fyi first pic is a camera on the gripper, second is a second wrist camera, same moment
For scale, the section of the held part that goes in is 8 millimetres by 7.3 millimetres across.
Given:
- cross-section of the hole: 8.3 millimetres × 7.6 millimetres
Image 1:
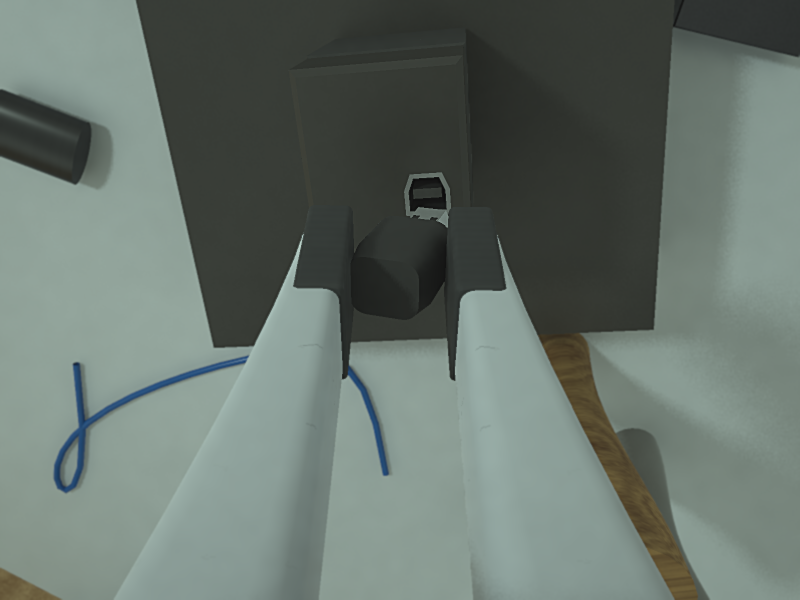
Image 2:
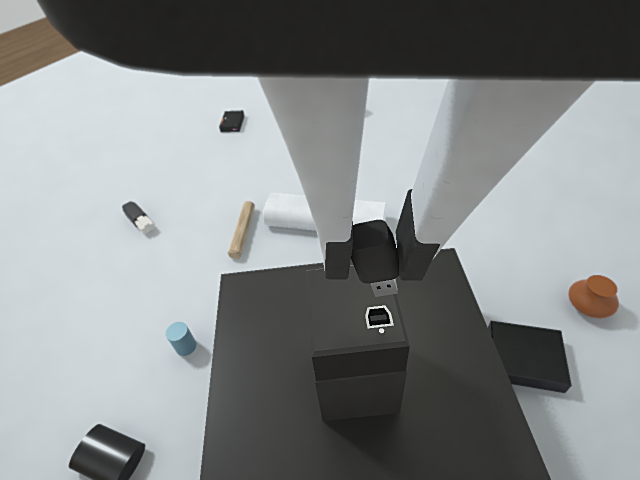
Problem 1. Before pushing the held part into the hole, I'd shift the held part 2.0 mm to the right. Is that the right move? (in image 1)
No. That move goes the wrong way. Tilt the held part's back end 13 degrees to the right and 4 degrees nearer to the camera, pivoting on its tip. Twist it 6 degrees anticlockwise, as seen from its back end. Move the held part 2.0 mm to the left. Then slide it straight in.
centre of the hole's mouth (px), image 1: [427, 194]
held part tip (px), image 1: [432, 225]
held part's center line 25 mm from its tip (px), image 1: [392, 277]
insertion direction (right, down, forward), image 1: [0.08, -0.42, 0.90]
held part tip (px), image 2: [385, 287]
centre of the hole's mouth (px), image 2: [378, 316]
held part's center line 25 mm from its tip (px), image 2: [371, 243]
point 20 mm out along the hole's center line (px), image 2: [380, 286]
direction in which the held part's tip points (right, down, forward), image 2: [0.30, 0.63, 0.72]
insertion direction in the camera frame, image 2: [0.07, 0.68, 0.73]
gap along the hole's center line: 19.9 mm
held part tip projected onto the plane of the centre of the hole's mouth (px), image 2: [383, 317]
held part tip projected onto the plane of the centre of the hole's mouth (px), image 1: [436, 196]
